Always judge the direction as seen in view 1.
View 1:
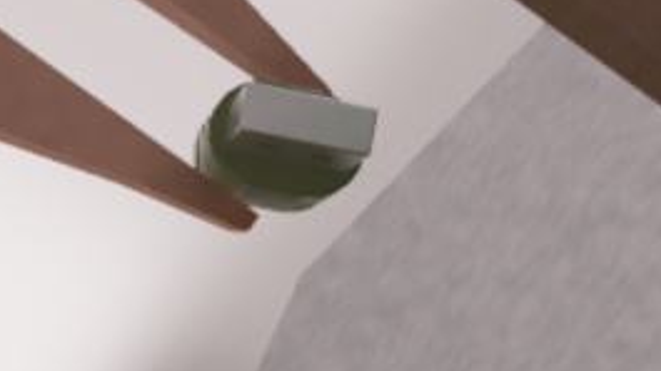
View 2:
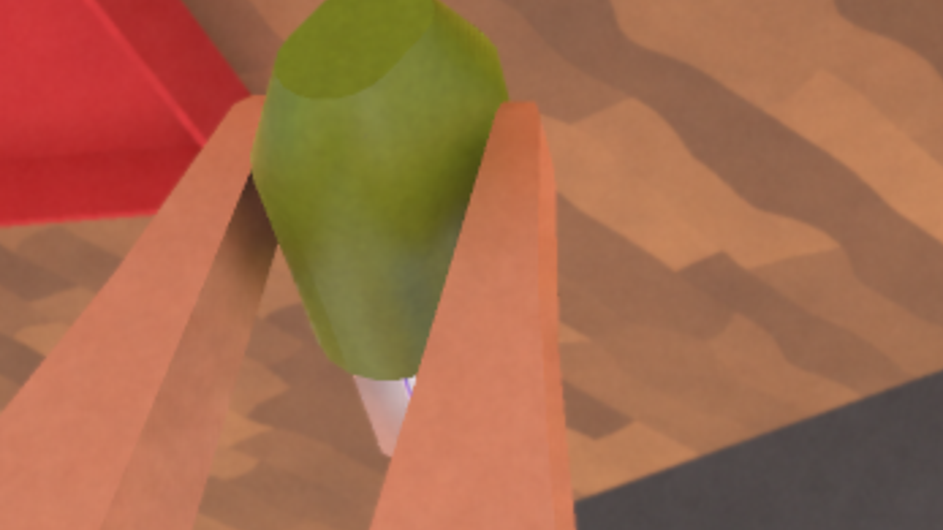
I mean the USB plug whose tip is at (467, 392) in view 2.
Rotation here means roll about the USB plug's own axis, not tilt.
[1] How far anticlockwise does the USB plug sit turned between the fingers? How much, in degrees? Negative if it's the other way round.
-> 23
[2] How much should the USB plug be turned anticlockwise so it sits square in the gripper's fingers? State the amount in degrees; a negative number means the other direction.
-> -23
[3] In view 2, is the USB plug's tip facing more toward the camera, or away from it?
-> Away
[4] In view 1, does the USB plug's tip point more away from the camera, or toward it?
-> Toward
